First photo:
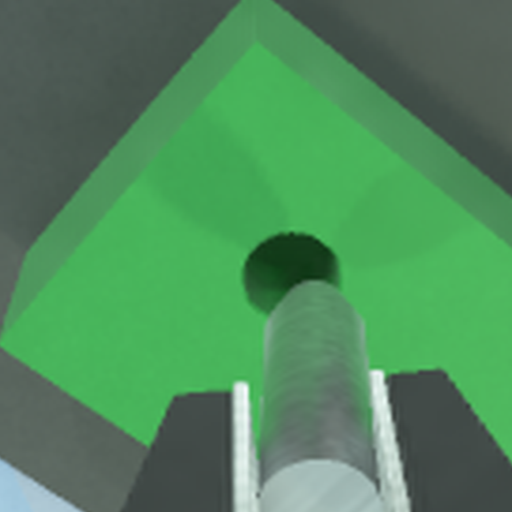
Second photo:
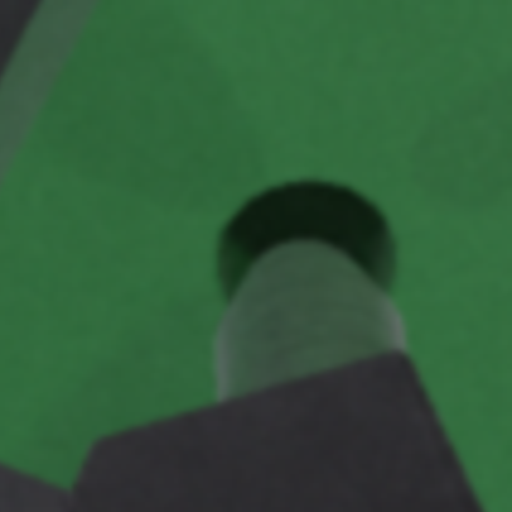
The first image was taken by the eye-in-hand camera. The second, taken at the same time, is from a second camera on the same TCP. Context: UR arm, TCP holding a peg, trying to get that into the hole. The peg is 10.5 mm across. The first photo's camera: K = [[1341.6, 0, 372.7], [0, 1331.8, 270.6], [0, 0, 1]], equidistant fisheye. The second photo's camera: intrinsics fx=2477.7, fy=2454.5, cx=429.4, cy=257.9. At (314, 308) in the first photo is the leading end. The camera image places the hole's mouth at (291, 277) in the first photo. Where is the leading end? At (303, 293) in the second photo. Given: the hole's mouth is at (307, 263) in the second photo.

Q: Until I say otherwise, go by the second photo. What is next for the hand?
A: Swing the peg's back end 2° towards the camera, pivoting on its leading end. Shift the peg 0.21 cm away from the camera. Then push it straight in.
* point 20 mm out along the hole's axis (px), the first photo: (299, 366)
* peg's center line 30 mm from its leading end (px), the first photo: (317, 468)
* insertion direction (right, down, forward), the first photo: [-0.09, -0.43, 0.90]
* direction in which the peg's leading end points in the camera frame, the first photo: [-0.05, -0.44, 0.90]
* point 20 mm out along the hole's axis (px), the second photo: (325, 426)
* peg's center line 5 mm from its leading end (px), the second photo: (308, 336)
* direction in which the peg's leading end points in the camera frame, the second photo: [-0.11, -0.47, 0.88]
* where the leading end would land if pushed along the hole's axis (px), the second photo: (296, 233)
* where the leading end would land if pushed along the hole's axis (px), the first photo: (310, 276)
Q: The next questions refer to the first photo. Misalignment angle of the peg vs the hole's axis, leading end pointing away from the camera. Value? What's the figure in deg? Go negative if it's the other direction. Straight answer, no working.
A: 0
